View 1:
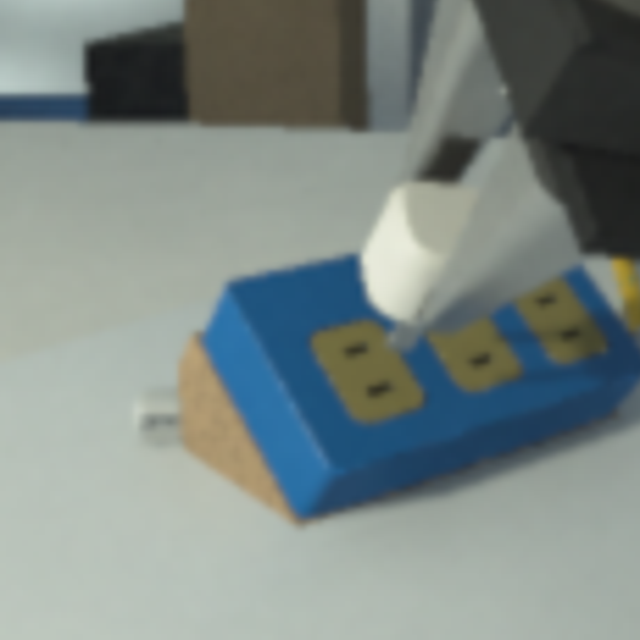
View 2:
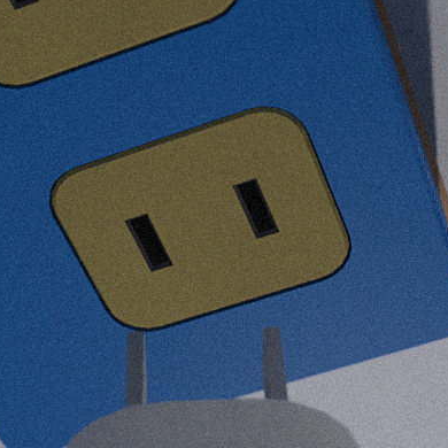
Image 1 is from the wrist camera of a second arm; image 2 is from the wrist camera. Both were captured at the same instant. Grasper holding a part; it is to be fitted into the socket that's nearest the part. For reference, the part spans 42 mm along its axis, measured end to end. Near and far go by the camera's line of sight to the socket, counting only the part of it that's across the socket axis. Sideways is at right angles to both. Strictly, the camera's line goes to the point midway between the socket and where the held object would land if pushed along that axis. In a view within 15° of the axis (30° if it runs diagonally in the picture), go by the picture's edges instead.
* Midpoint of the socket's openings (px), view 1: (368, 369)
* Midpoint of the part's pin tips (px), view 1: (393, 325)
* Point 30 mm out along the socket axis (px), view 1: (413, 298)
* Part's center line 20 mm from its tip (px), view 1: (421, 278)
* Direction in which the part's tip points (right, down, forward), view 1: [-0.22, 0.53, 0.82]
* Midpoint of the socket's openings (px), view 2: (202, 226)
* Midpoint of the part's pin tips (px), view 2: (204, 350)
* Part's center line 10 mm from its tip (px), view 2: (207, 430)
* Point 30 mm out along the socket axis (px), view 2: (193, 419)
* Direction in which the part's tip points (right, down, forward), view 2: [-0.05, -0.57, 0.82]
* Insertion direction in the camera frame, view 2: [0.00, -0.52, 0.85]
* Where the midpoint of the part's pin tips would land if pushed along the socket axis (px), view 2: (208, 234)
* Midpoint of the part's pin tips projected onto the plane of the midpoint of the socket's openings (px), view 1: (364, 371)
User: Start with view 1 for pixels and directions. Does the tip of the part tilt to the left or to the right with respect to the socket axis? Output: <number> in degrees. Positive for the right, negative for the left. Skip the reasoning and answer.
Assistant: 1
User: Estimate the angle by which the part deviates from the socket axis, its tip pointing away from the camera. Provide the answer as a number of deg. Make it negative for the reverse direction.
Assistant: 5
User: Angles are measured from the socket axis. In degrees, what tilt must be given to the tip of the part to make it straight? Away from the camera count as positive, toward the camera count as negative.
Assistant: -5°
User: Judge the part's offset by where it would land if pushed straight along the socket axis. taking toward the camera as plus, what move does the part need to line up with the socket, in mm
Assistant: -1.1 mm
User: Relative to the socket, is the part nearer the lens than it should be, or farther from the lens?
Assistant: Nearer
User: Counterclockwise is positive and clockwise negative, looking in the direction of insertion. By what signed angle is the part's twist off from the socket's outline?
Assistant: -21°
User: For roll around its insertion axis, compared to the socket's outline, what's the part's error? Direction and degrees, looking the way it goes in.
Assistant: Clockwise 21°
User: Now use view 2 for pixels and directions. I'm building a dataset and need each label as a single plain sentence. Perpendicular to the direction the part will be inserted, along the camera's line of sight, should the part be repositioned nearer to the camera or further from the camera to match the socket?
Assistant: It should be repositioned nearer to the camera.
